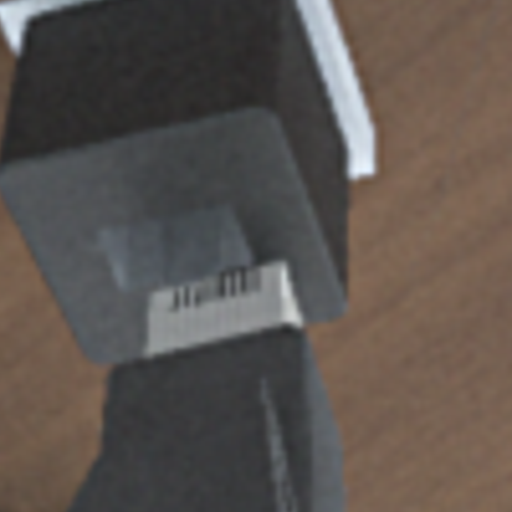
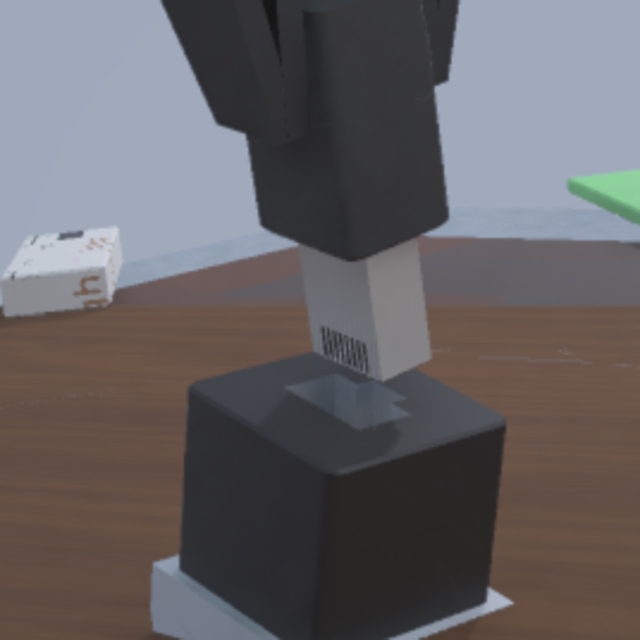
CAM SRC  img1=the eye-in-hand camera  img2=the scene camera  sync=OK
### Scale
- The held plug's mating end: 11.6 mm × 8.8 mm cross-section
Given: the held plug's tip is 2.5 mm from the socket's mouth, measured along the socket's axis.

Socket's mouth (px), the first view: (175, 247)
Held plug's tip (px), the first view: (227, 308)
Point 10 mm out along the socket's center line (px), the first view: (166, 329)
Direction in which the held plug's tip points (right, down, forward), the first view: [0.00, -0.61, 0.79]
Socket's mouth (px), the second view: (347, 400)
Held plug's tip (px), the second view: (372, 357)
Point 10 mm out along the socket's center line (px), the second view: (354, 311)
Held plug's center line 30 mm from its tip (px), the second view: (335, 87)
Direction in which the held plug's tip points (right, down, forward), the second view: [0.10, 0.90, 0.43]
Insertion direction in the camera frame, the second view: [-0.09, 0.92, 0.39]
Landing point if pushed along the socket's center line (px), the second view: (370, 379)
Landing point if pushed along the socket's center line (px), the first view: (228, 288)
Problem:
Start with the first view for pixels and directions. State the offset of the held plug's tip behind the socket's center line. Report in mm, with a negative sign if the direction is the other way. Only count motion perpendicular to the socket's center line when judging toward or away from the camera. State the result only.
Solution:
4.1
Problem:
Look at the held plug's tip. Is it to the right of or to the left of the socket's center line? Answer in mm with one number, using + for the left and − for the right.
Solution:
-4.9
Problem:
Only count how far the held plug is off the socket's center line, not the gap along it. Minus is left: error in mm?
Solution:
4.9 mm
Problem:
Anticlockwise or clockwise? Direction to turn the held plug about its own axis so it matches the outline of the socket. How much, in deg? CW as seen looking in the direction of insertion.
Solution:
Anticlockwise, 1°
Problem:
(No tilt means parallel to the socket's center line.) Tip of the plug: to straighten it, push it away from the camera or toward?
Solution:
Toward
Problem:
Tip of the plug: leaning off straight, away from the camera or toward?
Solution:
Away
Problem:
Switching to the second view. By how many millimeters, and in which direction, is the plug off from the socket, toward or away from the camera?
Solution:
5.9 mm away from the camera
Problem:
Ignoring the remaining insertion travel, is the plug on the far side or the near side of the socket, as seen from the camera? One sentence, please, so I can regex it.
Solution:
It is on the far side.
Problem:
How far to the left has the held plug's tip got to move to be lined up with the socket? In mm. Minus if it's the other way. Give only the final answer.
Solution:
2.2
